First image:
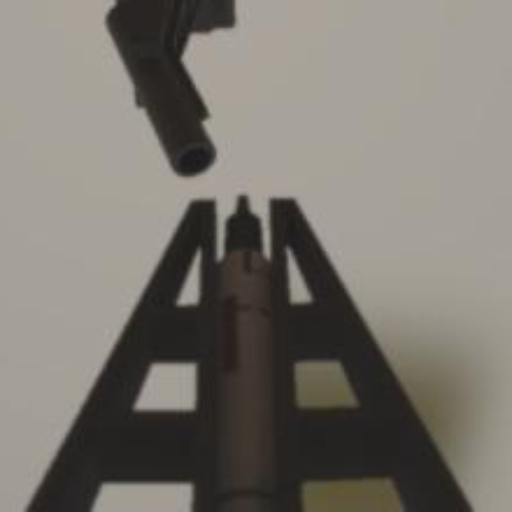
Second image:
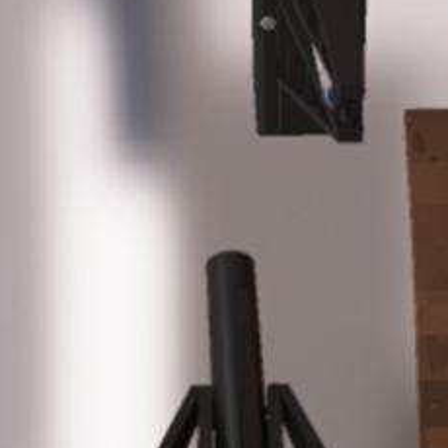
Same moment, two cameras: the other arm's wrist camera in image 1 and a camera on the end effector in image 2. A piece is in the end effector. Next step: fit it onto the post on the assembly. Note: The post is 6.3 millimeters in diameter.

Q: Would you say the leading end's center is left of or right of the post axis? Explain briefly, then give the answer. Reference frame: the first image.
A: Leading end at (194, 160), post at (242, 198)
Gap along the axis ≈ 41.3 mm
Pushed straight on, it lands at (189, 314)
Its miss has a component of 52.3 px left
Scale that way ≈ 6.07 px/mm
Offset = 52.3 / 6.07 = 8.6 mm
Final answer: Left
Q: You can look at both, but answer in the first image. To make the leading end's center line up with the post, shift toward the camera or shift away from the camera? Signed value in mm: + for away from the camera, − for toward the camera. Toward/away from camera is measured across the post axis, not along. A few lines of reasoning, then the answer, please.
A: The first image: leading end at (194, 160), post at (242, 198)
The second image: leading end at (230, 263), post at (348, 123)
Let g be the gap along the axis, d the offset away from the first image's camera, and s the offset to the right in the first image
s ≈ -8.6 mm
In the first image it looks 7.9 mm out along the axis: 0.68 g - 0.73 d - 0.03 s = 7.9
In the second image it looks -29.4 mm across the axis (right is positive): -0.97 d + 0.23 s = -29.4
Solving: g = 41.6 mm, d = 28.3 mm
Final answer: -28.3
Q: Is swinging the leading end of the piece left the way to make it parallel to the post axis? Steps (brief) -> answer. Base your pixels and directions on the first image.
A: Leading end at (194, 160)
50 mm back along its center line: (127, 22)
If it were straight, that would be at (198, 22)
The difference has a component of 71.2 px left
At about 4.21 px/mm, that's 71.2 / 4.21 = 16.9 mm
Its rear end leans asin(16.9 / 50) = 20° that way, so its leading end points right
Final answer: Yes
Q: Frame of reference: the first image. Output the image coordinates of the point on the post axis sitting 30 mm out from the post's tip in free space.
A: (240, 83)
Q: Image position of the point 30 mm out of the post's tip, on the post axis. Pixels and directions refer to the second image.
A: (365, 189)
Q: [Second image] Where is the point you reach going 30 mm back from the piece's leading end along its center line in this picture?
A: (238, 399)
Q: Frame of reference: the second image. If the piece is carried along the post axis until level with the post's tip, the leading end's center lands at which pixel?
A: (229, 162)
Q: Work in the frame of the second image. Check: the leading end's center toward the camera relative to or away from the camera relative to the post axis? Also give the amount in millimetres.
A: Away, 6.2 mm
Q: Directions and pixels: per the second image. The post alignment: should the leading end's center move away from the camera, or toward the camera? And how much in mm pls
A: Toward, 6.2 mm
